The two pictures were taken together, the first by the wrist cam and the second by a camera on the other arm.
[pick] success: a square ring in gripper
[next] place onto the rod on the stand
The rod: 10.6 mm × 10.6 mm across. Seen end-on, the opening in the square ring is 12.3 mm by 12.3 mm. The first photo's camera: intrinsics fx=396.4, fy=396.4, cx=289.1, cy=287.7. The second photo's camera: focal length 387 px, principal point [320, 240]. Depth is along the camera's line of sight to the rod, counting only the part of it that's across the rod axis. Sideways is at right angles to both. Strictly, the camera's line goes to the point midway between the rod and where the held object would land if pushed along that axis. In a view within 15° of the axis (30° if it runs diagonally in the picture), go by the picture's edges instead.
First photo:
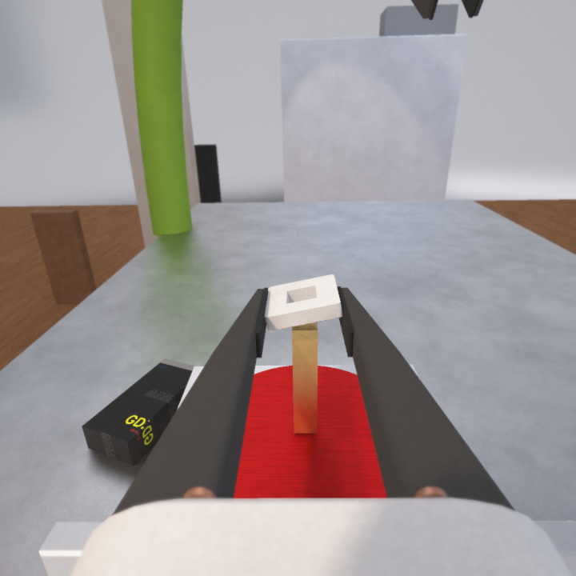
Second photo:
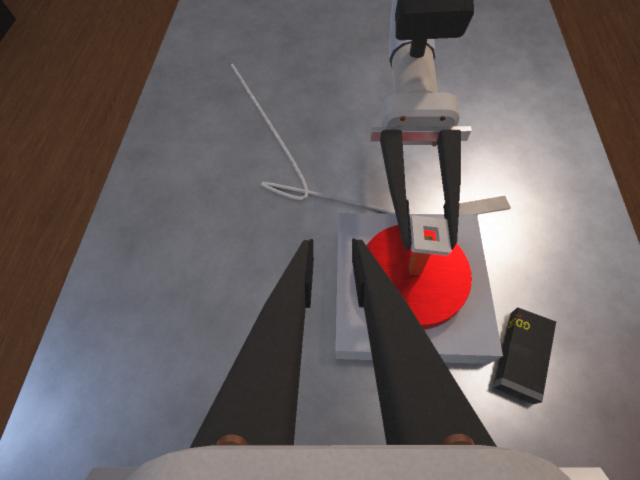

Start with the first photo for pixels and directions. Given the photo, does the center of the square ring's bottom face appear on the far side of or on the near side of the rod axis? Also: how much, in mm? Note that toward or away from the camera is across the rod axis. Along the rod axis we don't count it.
0 mm

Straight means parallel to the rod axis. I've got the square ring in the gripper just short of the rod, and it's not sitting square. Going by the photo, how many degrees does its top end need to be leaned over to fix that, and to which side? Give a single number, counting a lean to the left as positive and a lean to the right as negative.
-11.7°

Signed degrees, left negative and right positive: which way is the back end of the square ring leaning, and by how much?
-11.7°
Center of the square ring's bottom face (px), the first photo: [304, 307]
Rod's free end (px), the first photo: [304, 320]
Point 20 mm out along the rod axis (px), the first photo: [304, 276]
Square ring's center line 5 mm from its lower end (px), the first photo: [302, 296]
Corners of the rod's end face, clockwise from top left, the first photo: [295, 316], [313, 316], [314, 325], [295, 325]
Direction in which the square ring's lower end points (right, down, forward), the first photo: [0.22, 0.90, 0.38]
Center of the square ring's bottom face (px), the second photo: [428, 237]
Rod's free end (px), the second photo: [426, 240]
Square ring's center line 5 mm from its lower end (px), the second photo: [430, 234]
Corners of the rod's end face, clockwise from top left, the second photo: [421, 236], [431, 236], [432, 244], [422, 244]
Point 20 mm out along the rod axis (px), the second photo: [431, 227]
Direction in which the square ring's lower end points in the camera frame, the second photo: [-0.15, 0.46, 0.88]
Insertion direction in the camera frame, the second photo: [0.05, 0.48, 0.88]
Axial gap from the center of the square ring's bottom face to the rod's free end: 6 mm
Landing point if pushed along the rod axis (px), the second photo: [426, 240]
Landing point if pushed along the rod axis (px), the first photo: [304, 320]
